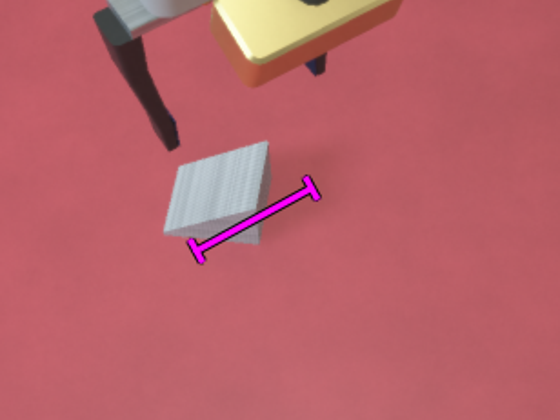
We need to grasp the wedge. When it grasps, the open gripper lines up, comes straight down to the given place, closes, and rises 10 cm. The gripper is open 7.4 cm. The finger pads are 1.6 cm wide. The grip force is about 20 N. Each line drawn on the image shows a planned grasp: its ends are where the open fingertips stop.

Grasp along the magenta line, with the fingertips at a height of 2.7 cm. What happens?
It slips out as the fingers close.
